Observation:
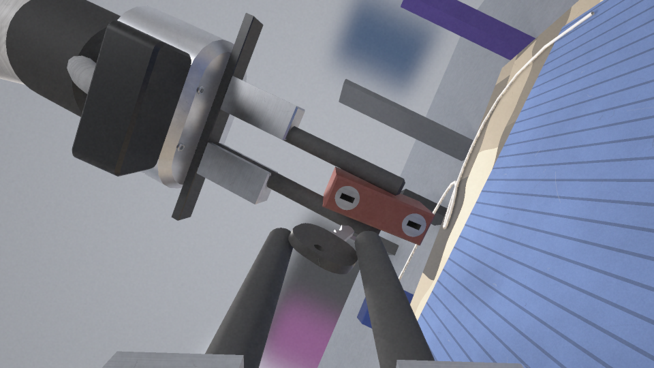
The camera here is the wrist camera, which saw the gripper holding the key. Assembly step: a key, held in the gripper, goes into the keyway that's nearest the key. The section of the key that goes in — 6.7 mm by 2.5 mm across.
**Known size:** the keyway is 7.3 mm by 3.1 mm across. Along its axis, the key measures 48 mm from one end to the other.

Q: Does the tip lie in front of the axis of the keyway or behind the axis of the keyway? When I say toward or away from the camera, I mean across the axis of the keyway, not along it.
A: Behind
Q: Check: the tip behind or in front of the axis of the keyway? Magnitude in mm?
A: 11.0 mm behind
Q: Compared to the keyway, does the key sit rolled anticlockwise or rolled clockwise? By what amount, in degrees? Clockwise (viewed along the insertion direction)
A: 4° clockwise
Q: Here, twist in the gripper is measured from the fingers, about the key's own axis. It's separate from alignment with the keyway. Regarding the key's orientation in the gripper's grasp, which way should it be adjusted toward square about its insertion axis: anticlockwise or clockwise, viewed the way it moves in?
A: Anticlockwise
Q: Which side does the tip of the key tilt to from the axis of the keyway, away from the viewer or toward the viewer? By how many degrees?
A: 12° away
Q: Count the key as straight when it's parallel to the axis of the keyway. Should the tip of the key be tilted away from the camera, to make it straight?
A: No
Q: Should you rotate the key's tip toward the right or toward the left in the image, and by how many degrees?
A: Toward the left, 16°
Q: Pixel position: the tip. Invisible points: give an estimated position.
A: (348, 228)
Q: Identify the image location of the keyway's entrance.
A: (347, 198)
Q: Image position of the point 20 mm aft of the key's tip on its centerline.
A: (336, 237)
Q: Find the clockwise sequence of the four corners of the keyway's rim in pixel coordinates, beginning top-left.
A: (341, 192), (355, 198), (352, 203), (339, 198)
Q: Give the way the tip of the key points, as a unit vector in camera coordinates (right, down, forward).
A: [0.31, -0.07, 0.95]
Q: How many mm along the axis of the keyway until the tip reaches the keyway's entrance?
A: Unclear when looking along the axis: roughly 0 to 17 mm. A side view would help.
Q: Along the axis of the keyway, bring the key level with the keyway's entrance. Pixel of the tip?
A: (347, 219)
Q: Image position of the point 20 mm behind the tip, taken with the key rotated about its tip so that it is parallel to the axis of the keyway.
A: (351, 244)
